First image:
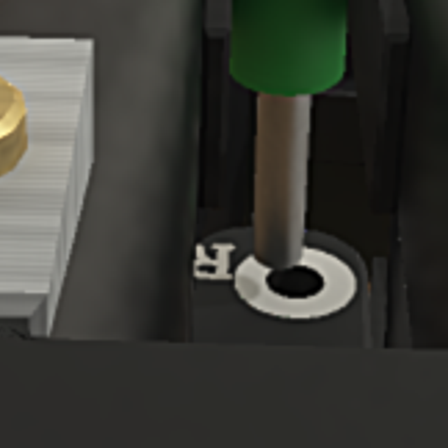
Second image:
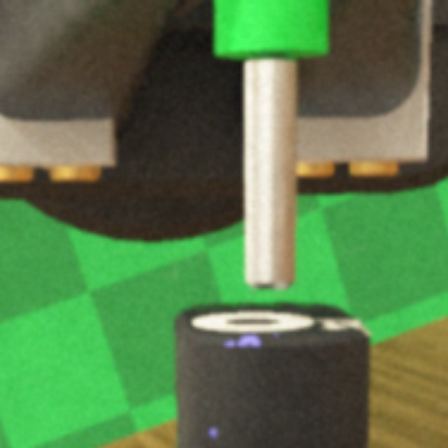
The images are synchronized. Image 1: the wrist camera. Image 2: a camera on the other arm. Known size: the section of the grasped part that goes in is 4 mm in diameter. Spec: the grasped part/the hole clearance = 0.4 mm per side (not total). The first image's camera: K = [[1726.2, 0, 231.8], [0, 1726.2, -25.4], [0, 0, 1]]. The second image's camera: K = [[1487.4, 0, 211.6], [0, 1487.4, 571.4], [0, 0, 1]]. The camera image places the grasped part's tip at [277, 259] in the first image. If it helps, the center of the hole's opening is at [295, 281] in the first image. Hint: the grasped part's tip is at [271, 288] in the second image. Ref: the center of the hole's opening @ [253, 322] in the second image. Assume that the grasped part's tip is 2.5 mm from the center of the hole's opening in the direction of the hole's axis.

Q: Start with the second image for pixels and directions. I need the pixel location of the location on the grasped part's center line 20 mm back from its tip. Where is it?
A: [271, 26]
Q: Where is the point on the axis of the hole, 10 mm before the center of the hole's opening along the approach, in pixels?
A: [252, 194]
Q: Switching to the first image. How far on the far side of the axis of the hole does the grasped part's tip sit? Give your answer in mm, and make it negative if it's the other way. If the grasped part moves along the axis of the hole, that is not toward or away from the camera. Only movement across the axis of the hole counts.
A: -0.8
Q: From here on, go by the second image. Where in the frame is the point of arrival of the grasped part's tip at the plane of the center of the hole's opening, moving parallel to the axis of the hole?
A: [270, 320]
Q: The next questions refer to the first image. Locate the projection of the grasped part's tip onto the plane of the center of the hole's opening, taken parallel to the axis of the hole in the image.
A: [275, 286]
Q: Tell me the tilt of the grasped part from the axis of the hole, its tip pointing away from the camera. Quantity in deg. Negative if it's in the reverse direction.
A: 3
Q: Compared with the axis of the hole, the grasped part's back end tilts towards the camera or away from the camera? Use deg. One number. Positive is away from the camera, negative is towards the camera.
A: -3
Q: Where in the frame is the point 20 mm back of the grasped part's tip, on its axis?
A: [286, 42]
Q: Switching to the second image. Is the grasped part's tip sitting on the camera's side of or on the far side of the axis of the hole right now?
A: Far side
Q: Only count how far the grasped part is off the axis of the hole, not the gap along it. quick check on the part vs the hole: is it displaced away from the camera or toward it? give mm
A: away from the camera, 0.9 mm
